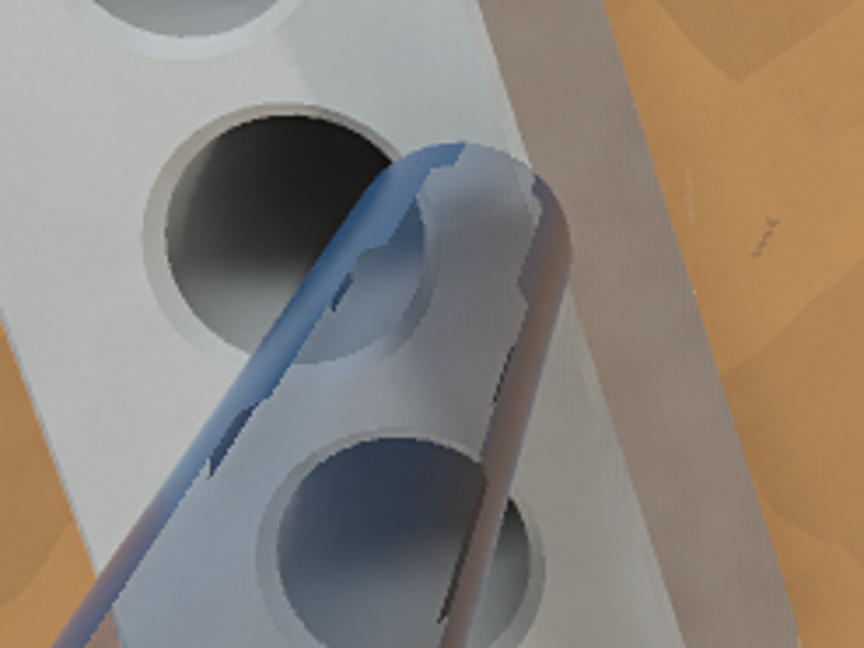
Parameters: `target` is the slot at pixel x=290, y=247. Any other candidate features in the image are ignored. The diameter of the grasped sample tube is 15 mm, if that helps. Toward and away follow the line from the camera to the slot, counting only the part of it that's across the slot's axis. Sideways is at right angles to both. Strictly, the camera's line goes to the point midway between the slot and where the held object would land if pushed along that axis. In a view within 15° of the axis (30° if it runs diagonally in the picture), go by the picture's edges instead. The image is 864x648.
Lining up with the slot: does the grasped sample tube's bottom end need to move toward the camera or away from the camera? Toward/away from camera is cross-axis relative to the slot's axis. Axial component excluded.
Away
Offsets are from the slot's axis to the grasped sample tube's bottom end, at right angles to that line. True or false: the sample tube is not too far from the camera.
True
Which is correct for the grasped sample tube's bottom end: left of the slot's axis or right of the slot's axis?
Right
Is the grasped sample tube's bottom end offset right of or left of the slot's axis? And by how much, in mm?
10 mm right
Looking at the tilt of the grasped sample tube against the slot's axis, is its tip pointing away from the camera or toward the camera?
Away
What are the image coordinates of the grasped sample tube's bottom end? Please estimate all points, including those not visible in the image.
(461, 247)
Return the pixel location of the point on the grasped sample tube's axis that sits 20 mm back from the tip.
(413, 351)
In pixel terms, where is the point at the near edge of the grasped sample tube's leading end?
(511, 163)
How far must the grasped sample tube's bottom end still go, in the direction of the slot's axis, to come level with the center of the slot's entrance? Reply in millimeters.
5 mm
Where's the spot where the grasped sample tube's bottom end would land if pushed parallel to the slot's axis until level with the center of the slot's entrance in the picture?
(473, 222)
